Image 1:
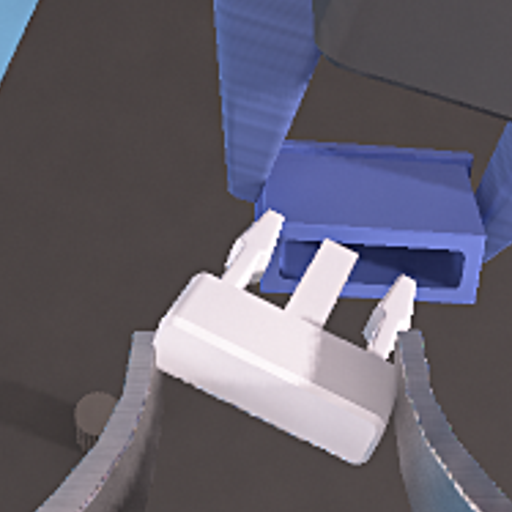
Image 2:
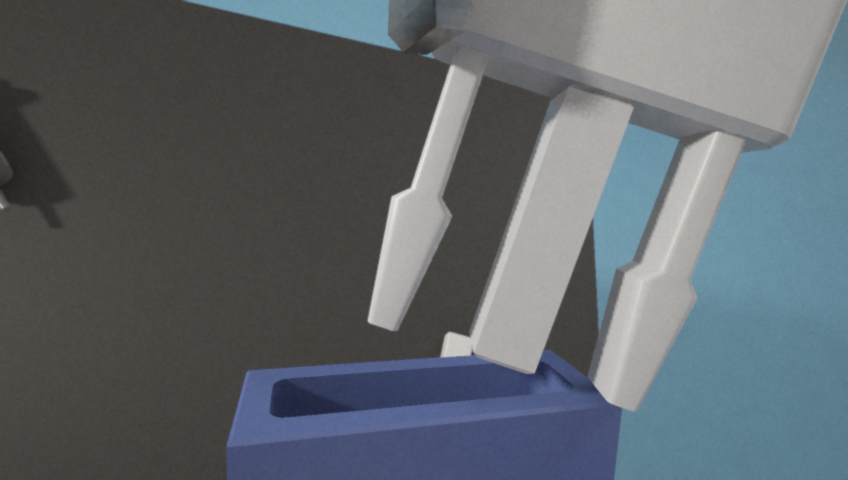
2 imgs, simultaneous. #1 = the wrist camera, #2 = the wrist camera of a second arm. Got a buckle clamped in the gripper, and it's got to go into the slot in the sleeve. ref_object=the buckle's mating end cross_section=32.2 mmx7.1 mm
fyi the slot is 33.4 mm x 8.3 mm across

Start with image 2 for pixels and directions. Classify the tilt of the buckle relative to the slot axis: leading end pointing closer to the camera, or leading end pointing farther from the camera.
closer

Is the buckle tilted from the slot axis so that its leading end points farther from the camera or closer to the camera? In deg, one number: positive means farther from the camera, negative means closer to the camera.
-4.0

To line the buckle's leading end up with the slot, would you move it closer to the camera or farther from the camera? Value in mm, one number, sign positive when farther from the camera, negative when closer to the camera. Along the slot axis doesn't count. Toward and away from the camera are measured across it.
0.0

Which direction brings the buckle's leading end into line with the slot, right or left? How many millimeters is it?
left, 7.6 mm

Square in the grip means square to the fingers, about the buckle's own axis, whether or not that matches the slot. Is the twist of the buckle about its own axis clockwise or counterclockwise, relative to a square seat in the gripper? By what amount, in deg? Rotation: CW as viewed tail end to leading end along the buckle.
clockwise, 21.4°

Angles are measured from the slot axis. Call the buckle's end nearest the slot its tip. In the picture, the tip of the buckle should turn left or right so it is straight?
right

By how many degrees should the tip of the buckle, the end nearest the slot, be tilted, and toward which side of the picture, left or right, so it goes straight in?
15.6° to the right

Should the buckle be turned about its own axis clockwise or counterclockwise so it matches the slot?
counterclockwise

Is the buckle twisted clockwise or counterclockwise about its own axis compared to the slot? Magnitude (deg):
clockwise, 17.1°

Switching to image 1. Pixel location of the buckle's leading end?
[335, 261]

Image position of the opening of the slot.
[372, 264]

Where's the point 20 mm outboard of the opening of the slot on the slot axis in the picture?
[379, 325]

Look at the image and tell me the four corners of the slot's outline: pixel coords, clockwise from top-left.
[281, 239], [466, 251], [459, 290], [278, 279]

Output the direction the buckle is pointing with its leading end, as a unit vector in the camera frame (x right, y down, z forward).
[0.26, -0.50, 0.82]

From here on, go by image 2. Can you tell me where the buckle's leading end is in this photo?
[498, 355]

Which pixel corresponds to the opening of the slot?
[427, 384]

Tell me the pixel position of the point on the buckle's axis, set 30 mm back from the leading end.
[595, 85]

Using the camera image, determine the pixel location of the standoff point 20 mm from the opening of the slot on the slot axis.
[434, 207]

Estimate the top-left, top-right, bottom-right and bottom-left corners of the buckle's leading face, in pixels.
[376, 304], [612, 383], [639, 413], [366, 322]

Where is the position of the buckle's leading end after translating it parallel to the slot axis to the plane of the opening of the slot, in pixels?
[495, 391]

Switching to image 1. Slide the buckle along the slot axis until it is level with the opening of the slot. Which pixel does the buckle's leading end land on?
[334, 249]

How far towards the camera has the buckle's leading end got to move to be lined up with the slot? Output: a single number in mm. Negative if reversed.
-4.0

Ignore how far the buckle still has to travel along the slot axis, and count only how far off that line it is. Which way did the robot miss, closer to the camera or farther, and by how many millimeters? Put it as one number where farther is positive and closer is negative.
-4.0 mm

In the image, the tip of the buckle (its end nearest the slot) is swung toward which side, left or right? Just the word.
right

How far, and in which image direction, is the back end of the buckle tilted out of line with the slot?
15.3° to the left
